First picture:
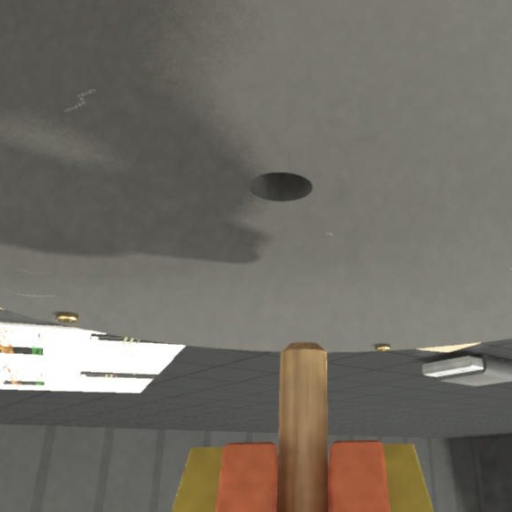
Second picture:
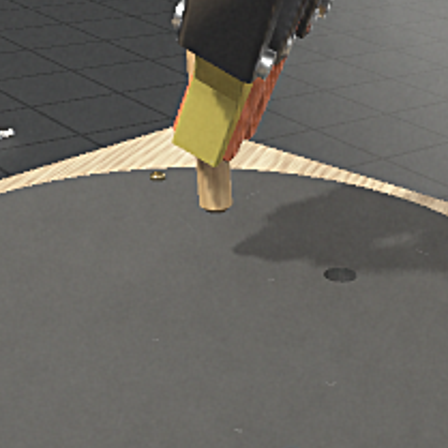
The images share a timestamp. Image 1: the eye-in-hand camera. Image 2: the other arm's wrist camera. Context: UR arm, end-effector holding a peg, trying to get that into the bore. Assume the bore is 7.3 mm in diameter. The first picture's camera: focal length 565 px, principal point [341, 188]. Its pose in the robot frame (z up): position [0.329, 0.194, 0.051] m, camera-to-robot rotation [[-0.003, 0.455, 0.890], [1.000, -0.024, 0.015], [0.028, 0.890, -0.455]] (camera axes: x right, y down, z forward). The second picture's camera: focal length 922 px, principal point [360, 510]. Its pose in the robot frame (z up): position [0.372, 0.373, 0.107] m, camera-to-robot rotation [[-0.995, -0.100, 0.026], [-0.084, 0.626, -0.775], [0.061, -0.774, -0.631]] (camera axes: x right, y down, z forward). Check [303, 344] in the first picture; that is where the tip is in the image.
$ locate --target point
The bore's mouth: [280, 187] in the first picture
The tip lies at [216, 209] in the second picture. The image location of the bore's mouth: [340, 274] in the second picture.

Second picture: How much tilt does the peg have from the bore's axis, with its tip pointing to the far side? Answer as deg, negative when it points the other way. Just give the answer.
-1

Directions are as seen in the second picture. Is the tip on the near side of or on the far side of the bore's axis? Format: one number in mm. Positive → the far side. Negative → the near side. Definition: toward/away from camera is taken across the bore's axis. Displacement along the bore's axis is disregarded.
2.7

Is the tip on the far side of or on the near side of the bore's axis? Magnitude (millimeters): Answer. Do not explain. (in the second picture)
far side, 2.7 mm

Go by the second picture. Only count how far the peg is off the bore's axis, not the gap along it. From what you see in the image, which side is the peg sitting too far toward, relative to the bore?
The left

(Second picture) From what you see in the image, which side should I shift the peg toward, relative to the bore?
The right
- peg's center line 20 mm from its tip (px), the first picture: [302, 501]
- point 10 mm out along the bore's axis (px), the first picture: [278, 271]
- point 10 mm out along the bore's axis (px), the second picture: [342, 229]
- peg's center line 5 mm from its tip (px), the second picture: [214, 185]
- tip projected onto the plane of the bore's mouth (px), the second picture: [218, 265]
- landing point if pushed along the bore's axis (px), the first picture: [303, 264]

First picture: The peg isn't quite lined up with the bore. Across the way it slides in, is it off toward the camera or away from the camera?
away
